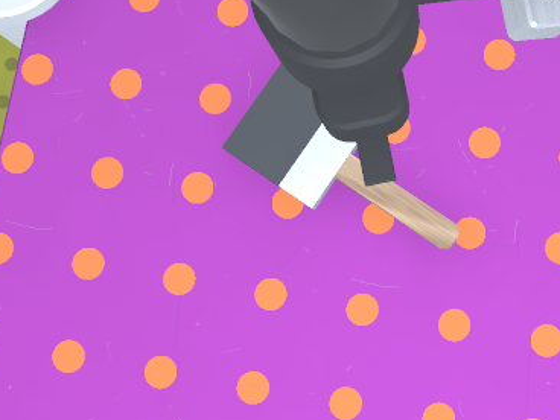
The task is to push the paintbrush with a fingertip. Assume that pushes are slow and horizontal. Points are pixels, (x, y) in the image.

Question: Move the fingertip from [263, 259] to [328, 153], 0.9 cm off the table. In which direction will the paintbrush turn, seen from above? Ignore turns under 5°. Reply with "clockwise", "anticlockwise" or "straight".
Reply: straight

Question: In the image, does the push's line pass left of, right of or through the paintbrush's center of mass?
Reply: Through it

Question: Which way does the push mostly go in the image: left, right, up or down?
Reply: up
